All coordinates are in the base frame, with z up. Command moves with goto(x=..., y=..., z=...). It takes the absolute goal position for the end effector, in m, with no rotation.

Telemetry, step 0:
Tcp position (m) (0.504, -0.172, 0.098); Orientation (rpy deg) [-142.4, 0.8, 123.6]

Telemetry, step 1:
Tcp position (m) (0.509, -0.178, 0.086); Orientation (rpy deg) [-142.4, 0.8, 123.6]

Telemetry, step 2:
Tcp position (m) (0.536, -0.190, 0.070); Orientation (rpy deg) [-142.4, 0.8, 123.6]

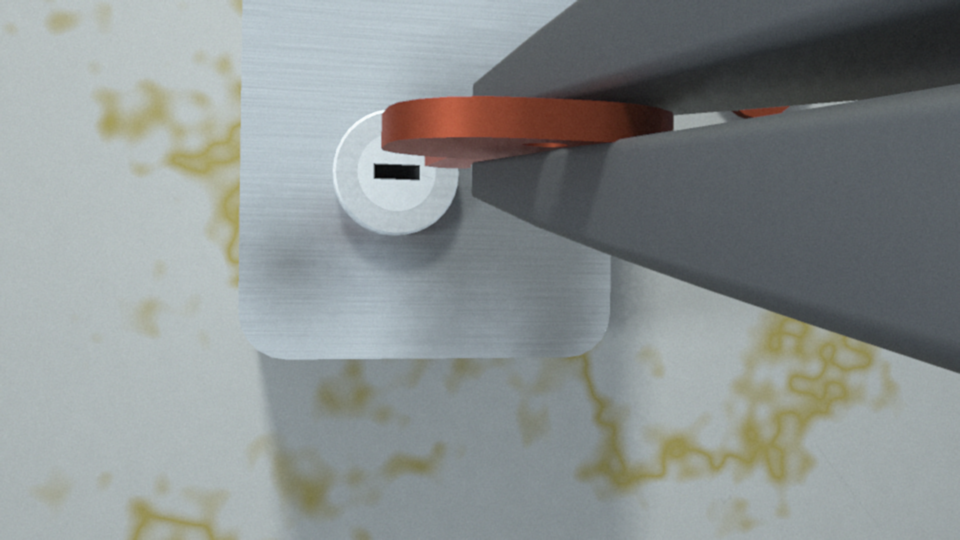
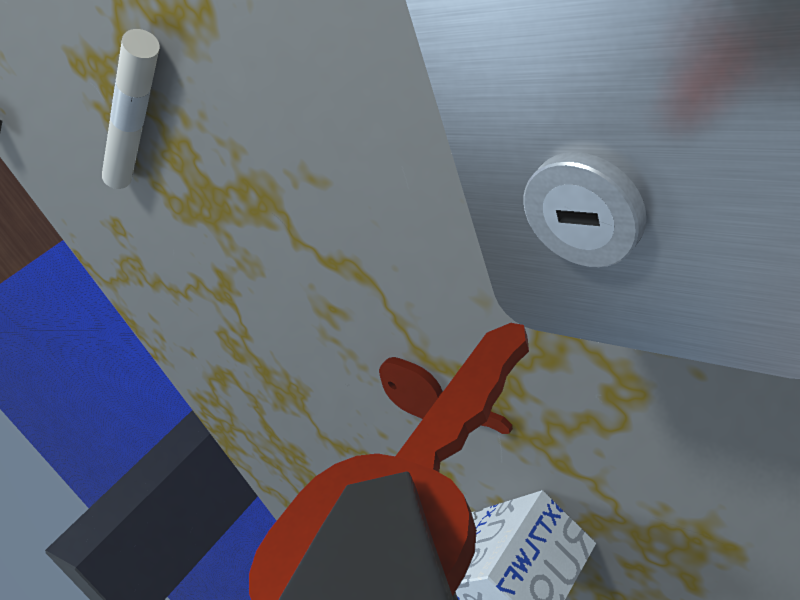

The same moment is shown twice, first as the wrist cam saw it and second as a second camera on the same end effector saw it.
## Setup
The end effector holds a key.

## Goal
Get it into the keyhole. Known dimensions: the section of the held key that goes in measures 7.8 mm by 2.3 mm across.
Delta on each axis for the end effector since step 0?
(0.032, -0.018, -0.028)
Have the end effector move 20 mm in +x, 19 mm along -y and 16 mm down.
goto(x=0.556, y=-0.209, z=0.054)
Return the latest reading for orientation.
[-142.4, 0.8, 123.6]
